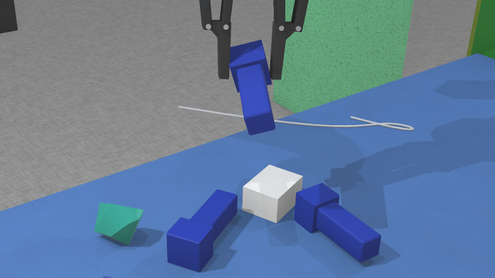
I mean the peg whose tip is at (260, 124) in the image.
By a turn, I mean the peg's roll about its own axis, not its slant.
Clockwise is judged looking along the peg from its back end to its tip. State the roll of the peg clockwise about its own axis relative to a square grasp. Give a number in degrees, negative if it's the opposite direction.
19
